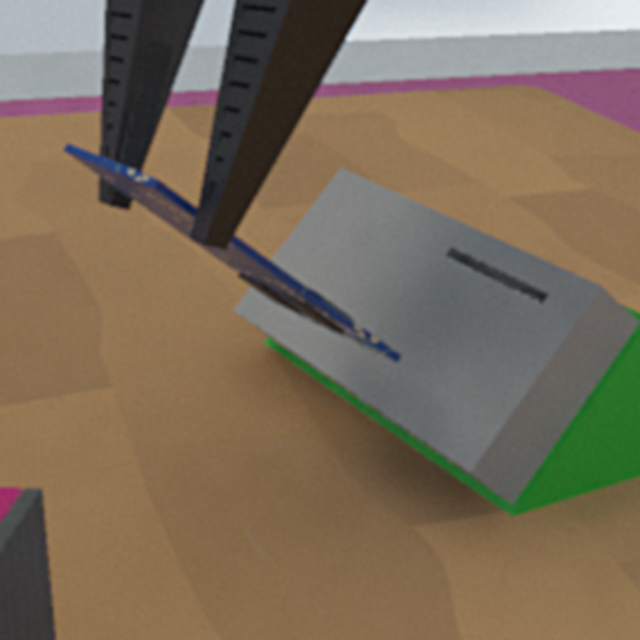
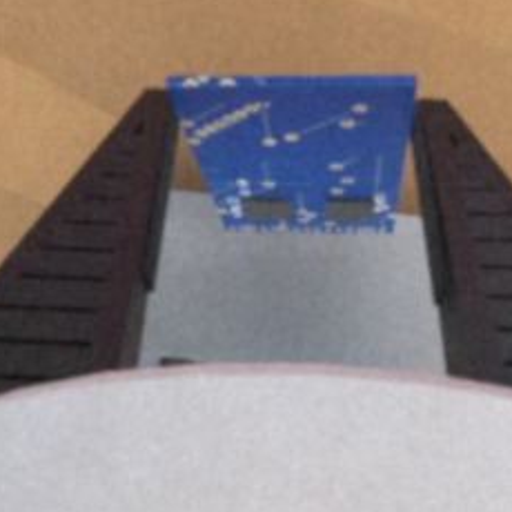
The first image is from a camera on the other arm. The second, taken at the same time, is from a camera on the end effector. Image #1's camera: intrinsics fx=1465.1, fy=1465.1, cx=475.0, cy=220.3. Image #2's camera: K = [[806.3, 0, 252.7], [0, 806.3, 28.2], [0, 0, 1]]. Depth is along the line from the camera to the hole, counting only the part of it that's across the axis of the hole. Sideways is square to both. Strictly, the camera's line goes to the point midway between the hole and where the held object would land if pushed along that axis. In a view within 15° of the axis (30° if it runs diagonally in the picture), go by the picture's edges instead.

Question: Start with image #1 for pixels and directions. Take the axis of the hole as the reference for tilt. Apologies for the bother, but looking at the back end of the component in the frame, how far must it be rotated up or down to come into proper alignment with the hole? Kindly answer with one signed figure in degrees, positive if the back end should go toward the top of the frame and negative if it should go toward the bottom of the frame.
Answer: +2.1°
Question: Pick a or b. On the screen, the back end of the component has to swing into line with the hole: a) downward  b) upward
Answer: b
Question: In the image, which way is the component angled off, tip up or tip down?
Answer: Tip up
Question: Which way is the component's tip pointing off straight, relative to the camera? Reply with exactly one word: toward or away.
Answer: away
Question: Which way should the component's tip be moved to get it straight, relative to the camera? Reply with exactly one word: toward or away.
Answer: toward
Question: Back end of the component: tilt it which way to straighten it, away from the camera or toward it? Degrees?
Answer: Away from the camera, 3.6°
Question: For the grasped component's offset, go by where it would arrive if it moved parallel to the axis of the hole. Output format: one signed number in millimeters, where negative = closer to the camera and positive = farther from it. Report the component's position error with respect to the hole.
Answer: 7.0
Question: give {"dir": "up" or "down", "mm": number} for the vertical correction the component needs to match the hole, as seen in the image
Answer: {"dir": "up", "mm": 26.5}
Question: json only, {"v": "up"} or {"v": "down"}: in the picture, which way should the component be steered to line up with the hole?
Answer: {"v": "up"}
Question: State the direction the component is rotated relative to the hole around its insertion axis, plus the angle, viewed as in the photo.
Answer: counterclockwise, 4.6°
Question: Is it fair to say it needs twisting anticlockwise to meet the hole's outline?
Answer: No
